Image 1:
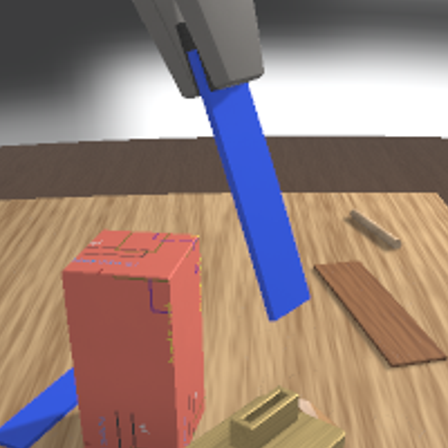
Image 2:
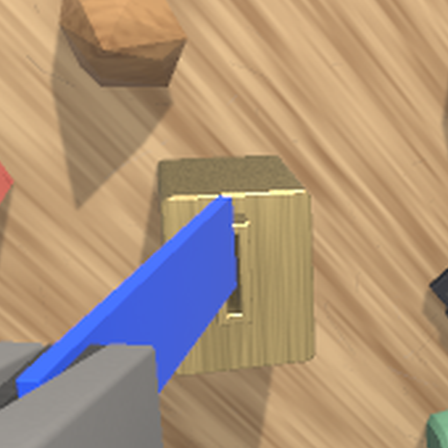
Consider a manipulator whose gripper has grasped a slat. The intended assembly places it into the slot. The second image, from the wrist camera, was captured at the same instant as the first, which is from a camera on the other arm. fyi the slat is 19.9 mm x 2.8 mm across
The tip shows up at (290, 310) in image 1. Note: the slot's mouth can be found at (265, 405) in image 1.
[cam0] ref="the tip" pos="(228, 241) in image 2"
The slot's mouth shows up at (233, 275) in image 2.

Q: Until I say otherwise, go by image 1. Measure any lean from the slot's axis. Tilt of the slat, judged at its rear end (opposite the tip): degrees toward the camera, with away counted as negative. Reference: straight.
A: -11°
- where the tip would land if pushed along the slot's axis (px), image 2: (217, 210)
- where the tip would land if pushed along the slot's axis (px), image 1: (288, 381)
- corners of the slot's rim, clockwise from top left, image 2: (224, 236), (238, 235), (242, 313), (228, 315)
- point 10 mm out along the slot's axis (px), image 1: (266, 380)
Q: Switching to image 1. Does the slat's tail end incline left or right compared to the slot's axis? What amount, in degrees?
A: left, 16°
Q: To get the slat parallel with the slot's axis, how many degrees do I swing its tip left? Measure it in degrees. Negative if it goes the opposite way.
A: 16
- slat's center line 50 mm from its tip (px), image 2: (147, 333)
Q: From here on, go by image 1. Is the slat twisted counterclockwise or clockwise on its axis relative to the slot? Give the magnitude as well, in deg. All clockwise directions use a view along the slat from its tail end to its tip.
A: 0°
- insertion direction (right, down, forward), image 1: [0.06, 0.89, 0.45]
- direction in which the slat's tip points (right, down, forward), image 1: [0.30, 0.93, 0.22]
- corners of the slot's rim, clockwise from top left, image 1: (242, 418), (280, 390), (288, 394), (250, 422)
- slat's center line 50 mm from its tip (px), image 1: (247, 161)
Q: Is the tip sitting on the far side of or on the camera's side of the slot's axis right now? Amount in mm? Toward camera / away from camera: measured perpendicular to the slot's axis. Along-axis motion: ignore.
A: far side, 15.2 mm
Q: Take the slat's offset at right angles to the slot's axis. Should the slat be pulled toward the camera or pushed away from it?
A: pulled
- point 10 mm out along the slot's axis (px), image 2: (237, 288)
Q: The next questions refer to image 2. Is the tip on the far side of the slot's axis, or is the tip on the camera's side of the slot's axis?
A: camera's side
